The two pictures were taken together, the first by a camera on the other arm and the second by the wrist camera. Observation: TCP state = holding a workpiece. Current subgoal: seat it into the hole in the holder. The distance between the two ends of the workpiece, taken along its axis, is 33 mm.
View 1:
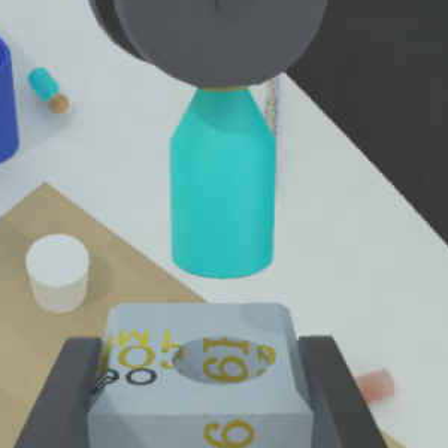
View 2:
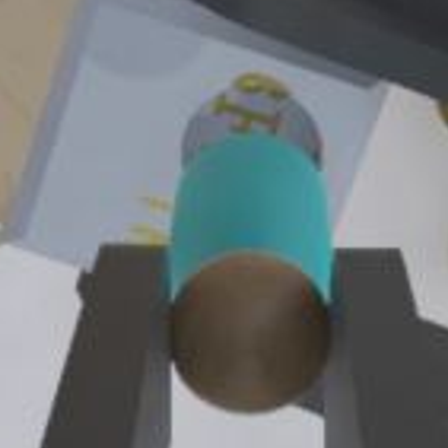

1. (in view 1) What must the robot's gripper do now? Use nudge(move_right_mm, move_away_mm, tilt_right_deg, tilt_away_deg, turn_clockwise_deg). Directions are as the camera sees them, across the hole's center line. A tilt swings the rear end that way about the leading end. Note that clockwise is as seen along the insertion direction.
nudge(-0.1, 0.0, 0, 0, 0)
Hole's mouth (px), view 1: [221, 359]
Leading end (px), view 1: [222, 259]
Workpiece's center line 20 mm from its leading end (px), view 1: [222, 107]
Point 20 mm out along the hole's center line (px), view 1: [221, 221]
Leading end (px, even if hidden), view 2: [251, 204]
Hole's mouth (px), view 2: [251, 154]
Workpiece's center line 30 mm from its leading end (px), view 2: [249, 346]
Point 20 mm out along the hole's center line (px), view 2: [250, 226]
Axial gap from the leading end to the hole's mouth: 14.7 mm
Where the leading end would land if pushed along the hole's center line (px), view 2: [251, 153]
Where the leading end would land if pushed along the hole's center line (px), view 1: [221, 359]
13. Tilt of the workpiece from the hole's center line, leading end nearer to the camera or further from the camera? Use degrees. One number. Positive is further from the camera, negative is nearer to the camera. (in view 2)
0
